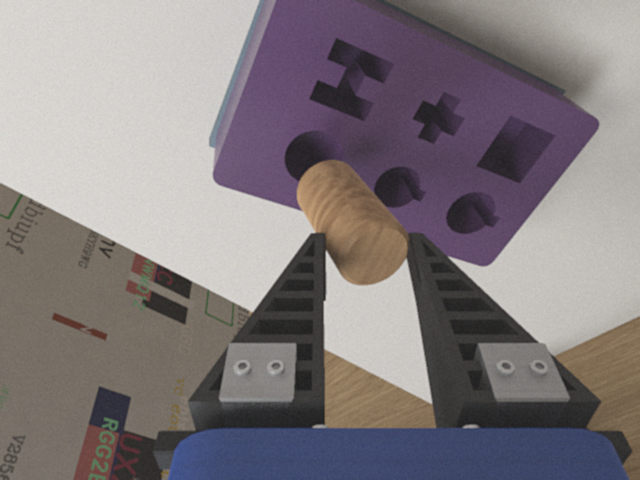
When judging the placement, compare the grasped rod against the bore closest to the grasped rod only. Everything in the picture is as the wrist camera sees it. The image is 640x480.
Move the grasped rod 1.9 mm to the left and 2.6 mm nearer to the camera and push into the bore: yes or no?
No. Tilt the grasped rod's back end 11 deg to the left, pivoting on its tip. Then make that move, and slide it straight in.

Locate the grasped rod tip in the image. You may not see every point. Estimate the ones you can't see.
(326, 187)

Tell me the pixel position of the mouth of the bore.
(314, 158)

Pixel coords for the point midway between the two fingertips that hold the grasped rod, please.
(365, 242)

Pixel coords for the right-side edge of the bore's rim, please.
(343, 150)

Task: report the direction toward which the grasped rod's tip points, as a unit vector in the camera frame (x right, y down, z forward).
[-0.32, -0.53, 0.78]

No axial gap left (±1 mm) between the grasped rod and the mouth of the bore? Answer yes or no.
no

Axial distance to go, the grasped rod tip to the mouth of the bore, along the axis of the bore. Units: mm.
24.0 mm

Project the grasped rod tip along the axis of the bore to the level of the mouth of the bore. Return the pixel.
(319, 162)
